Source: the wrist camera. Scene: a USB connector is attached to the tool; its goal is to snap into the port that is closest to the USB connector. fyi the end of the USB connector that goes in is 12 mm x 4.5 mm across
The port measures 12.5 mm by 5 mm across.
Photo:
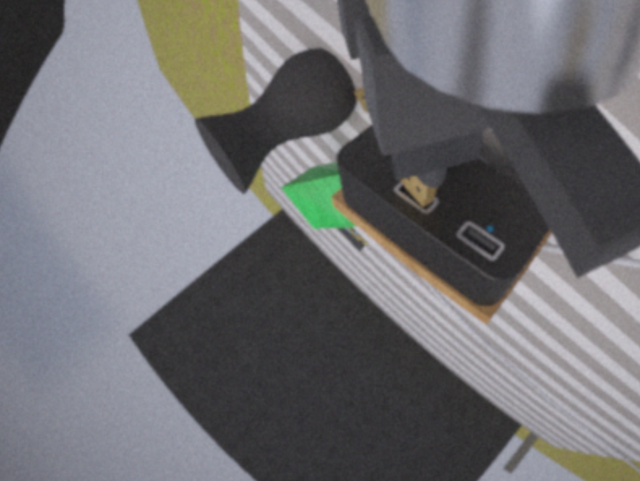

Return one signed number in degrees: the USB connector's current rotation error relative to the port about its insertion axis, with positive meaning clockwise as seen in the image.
13.4
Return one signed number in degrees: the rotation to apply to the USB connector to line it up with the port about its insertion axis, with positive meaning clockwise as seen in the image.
-13.4
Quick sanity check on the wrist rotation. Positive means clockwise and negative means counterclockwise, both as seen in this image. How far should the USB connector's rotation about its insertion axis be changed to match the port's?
-13.4°
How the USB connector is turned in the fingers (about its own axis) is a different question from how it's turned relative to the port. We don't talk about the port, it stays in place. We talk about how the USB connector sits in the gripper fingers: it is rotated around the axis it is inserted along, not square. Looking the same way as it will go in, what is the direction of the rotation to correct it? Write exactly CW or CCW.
CW
